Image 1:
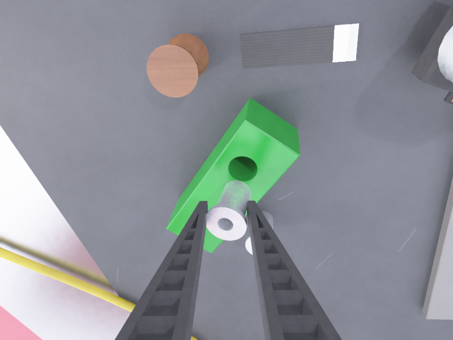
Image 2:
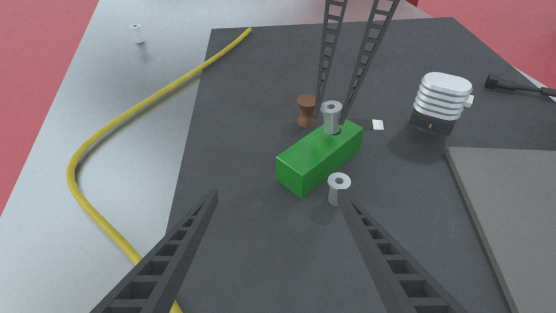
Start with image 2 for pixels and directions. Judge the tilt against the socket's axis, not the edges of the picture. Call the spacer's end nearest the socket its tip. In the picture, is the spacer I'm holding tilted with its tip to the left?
No
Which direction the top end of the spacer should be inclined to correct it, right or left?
It should be inclined to the right.
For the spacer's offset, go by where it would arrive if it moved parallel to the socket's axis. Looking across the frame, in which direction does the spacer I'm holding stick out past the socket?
To the left.
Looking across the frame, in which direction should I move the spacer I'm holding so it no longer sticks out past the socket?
To the right.
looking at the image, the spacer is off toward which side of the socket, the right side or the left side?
the left side
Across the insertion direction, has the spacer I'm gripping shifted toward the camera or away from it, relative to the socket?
It has shifted toward the camera.
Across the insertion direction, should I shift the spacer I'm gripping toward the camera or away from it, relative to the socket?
I should shift it away from the camera.
